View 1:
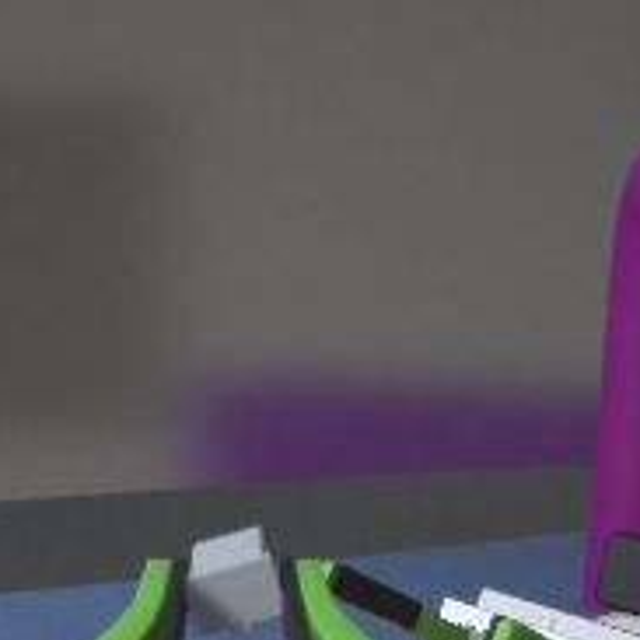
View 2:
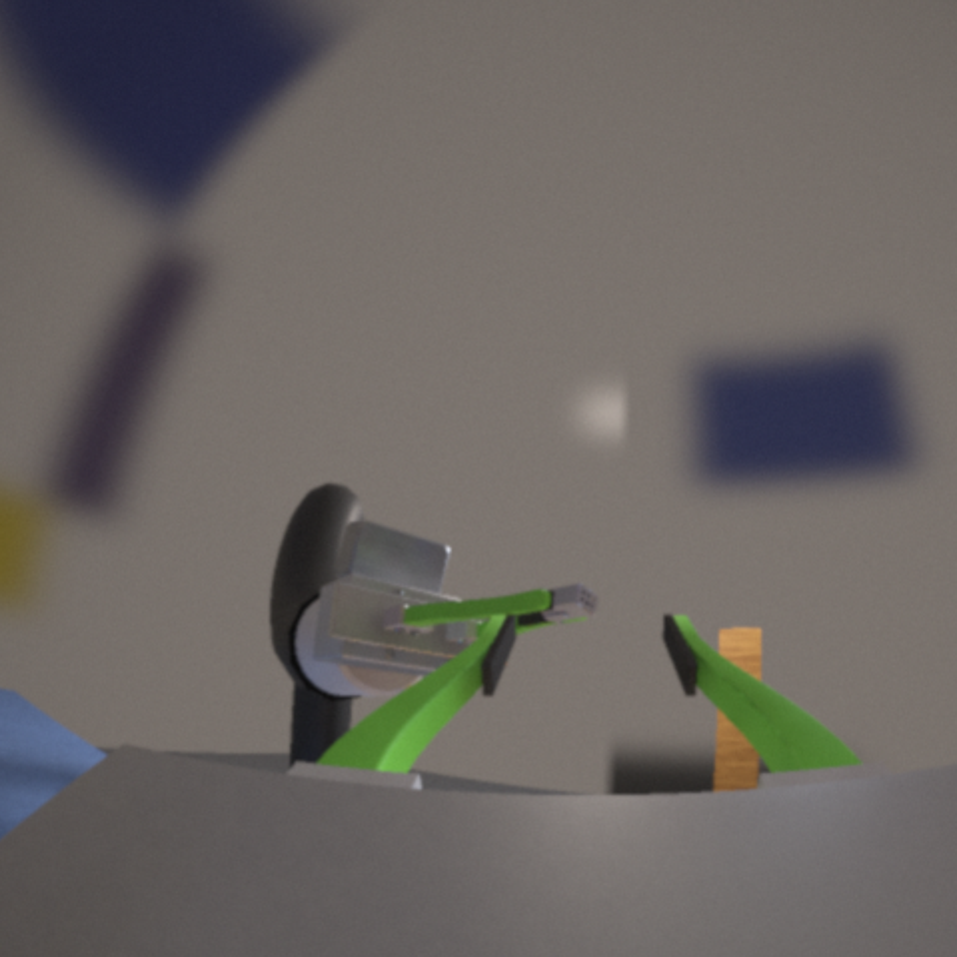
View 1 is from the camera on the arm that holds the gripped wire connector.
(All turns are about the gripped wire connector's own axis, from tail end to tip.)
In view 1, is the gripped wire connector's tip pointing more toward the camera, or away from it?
away
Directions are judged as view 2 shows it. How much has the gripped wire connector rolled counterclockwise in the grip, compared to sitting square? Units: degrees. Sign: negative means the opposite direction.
-16.5
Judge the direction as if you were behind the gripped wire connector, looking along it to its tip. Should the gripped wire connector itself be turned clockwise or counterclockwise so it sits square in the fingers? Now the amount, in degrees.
16.5° clockwise
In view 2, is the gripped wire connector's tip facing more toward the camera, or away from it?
toward
